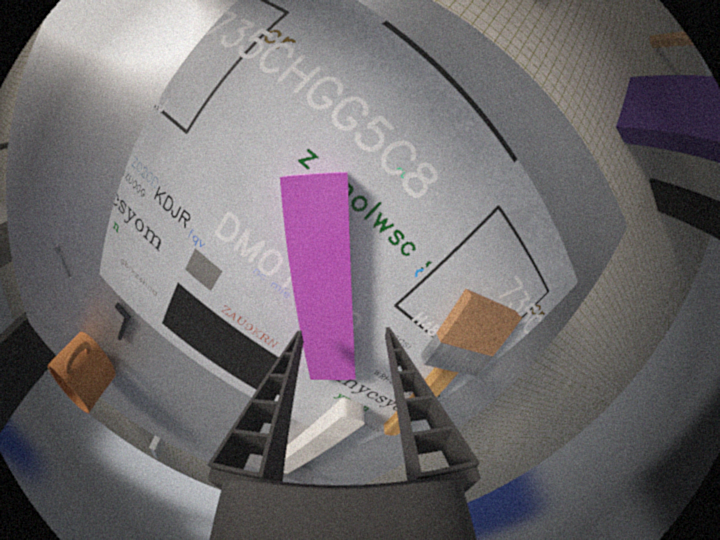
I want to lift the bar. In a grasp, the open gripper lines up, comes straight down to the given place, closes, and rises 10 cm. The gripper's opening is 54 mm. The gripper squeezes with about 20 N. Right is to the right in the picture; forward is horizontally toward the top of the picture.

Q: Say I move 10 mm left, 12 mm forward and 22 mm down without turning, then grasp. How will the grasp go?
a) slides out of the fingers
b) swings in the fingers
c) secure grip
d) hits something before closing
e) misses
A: c

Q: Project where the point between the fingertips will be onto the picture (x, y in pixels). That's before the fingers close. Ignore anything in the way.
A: [329, 301]

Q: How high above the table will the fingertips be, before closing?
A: 7 mm
